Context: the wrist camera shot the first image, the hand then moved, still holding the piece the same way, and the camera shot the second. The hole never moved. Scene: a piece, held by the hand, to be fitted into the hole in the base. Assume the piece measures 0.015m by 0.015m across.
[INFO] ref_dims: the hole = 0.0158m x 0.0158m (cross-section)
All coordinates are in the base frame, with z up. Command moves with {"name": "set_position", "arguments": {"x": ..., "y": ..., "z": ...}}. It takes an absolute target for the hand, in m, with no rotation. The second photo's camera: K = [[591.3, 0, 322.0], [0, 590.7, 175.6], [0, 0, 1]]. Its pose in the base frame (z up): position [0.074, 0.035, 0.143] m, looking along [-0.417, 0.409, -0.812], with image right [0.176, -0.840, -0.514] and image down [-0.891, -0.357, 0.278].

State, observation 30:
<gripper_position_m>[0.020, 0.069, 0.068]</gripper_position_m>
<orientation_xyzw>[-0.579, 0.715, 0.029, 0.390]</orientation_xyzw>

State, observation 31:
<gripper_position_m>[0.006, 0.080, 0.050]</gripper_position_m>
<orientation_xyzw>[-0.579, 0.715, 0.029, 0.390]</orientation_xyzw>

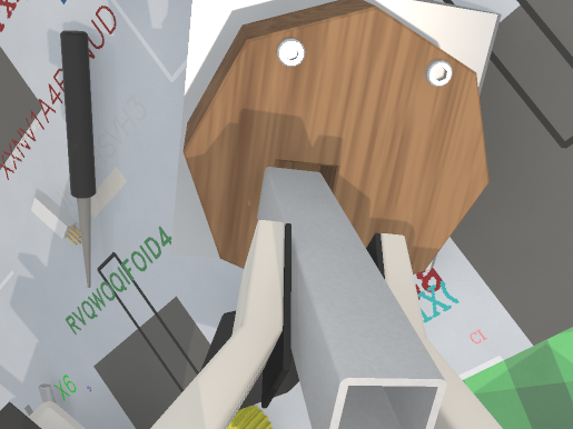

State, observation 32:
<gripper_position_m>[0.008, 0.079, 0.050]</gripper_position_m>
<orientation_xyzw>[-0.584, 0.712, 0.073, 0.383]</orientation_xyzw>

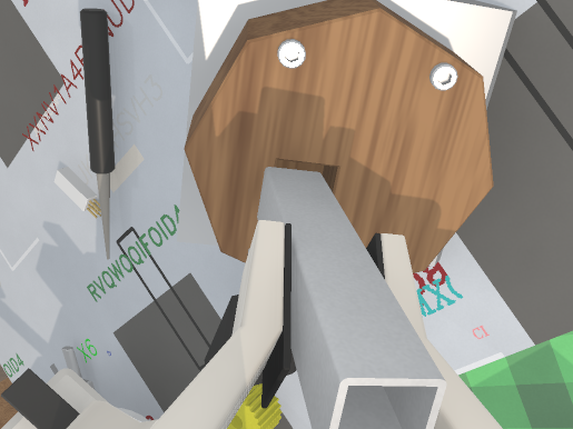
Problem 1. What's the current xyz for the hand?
[0.008, 0.079, 0.050]
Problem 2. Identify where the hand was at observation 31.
[0.006, 0.080, 0.050]
